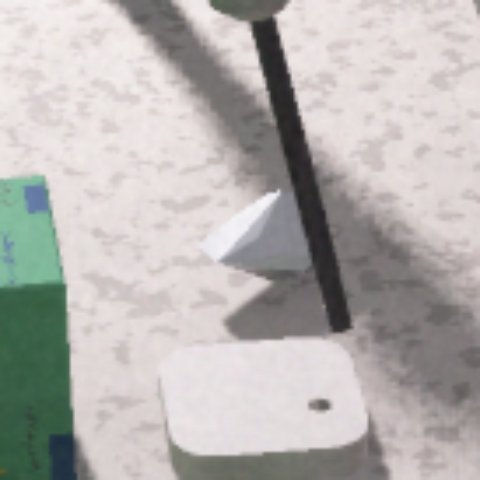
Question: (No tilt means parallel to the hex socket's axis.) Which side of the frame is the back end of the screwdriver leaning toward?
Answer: Left
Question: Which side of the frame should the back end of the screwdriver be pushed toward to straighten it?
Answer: Right
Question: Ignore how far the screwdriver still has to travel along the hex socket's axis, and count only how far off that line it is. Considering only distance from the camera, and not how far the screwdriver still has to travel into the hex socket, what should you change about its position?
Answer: Move it closer to the camera
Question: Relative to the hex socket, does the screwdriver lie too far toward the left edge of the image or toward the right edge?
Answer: It lies too far toward the right edge.
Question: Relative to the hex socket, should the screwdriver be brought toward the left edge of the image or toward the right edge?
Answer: It should be brought toward the left edge.
